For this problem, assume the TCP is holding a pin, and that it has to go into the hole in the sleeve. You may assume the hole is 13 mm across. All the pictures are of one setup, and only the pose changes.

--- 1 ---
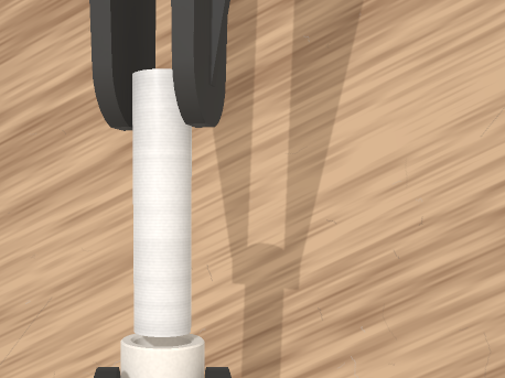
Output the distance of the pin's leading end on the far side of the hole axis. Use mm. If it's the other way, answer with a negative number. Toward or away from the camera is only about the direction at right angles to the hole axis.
0.0
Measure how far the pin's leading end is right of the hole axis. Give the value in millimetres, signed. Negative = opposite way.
0.0
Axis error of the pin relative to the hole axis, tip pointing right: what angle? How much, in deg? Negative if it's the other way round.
0
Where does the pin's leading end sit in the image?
[162, 331]
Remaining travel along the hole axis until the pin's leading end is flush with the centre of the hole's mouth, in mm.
1.9 mm

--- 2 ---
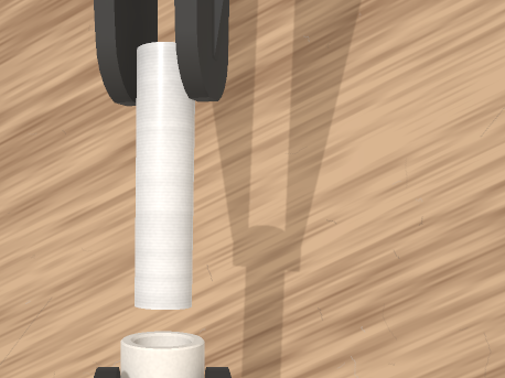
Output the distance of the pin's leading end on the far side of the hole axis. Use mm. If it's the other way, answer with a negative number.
0.0
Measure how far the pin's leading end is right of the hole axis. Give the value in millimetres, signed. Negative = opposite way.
0.1
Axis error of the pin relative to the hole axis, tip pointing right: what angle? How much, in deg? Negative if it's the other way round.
-1
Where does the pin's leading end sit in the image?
[163, 306]
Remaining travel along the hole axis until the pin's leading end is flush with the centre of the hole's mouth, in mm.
7.5 mm

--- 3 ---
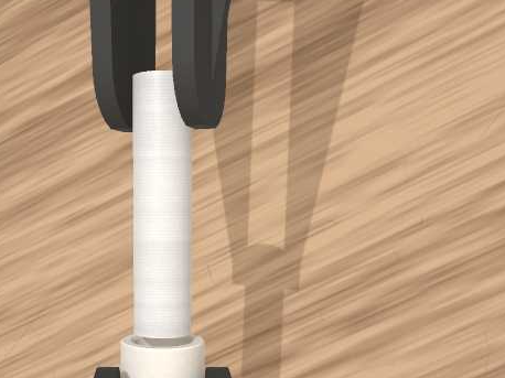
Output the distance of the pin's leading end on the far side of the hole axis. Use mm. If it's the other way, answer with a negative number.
-0.1
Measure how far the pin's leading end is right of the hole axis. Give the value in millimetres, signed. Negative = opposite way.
0.0
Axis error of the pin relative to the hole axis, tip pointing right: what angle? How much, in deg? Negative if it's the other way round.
0
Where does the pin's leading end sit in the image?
[162, 332]
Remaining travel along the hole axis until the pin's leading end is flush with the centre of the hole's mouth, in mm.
1.6 mm

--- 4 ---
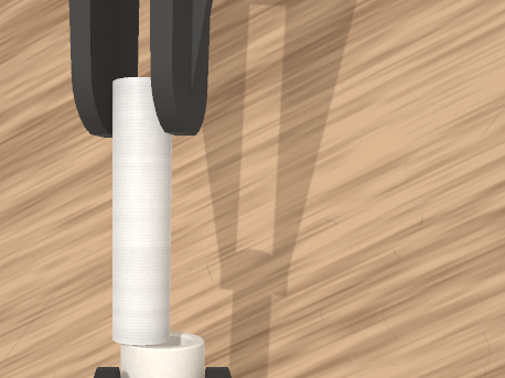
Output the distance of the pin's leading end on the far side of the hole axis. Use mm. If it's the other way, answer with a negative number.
-0.1
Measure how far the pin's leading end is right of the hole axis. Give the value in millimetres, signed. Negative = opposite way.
-4.8
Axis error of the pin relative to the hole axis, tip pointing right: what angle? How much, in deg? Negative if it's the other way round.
-1
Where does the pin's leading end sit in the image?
[141, 338]
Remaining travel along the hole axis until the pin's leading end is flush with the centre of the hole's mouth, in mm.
0.2 mm

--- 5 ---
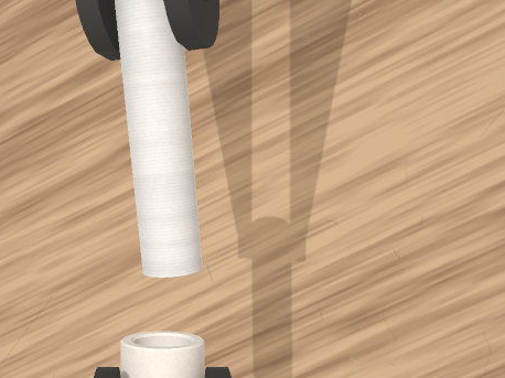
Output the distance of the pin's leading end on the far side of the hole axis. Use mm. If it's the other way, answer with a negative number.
-4.8
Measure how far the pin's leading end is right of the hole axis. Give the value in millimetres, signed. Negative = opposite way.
2.2
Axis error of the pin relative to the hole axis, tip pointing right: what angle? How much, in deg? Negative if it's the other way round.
5
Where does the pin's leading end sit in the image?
[172, 270]
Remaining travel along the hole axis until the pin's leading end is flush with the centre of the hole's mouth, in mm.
16.0 mm

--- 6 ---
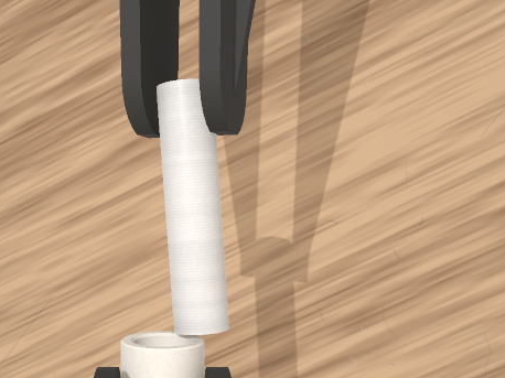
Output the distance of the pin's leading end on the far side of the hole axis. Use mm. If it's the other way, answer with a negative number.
5.4
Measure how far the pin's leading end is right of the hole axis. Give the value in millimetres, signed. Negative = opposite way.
8.9
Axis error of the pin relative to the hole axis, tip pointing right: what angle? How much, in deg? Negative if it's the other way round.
4
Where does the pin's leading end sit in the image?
[201, 329]
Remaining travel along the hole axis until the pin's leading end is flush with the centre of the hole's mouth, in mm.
1.1 mm
